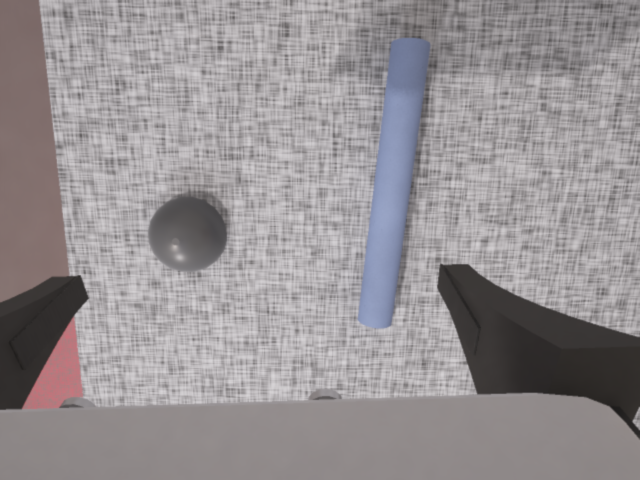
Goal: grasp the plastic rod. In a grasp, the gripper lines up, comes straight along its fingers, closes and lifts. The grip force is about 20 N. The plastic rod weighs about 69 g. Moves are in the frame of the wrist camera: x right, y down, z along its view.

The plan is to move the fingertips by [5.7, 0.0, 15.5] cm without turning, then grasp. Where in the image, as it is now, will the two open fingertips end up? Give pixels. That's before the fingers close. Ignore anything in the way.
[303, 259] and [452, 254]

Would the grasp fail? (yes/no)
no
